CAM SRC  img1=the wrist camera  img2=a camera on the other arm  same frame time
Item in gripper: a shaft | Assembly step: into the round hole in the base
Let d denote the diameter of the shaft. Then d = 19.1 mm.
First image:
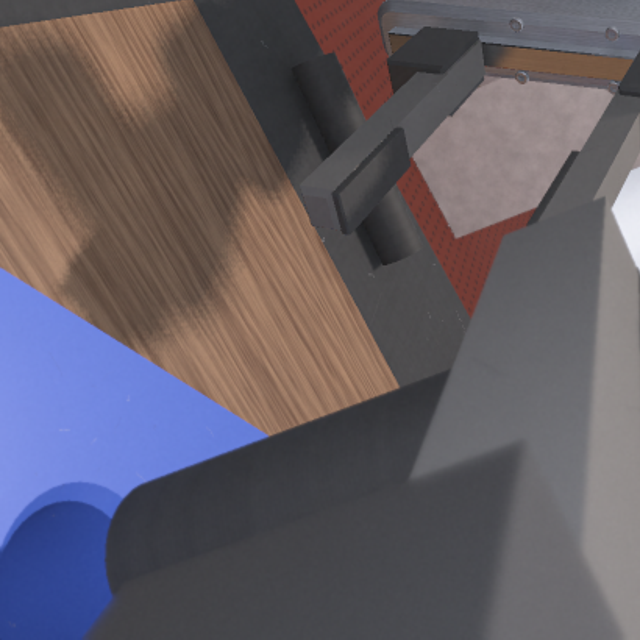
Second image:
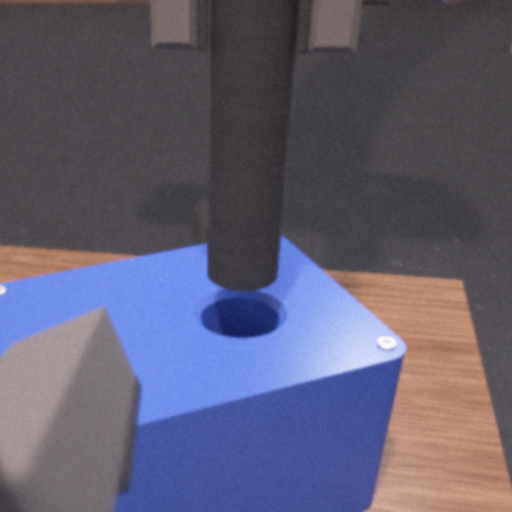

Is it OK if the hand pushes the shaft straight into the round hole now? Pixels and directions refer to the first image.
Yes. It's lined up and straight, so slide it straight in.
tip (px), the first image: (164, 555)
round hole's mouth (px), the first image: (83, 583)
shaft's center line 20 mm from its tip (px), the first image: (303, 505)
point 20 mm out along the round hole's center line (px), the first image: (219, 534)
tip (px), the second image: (242, 273)
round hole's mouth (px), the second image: (240, 312)
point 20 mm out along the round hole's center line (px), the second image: (243, 246)
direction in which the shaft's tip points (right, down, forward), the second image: [0.02, 0.79, 0.61]
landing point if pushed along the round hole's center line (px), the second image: (240, 311)
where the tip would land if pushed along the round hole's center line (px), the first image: (83, 584)
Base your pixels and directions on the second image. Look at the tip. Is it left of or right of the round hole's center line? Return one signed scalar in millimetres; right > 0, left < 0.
0.0
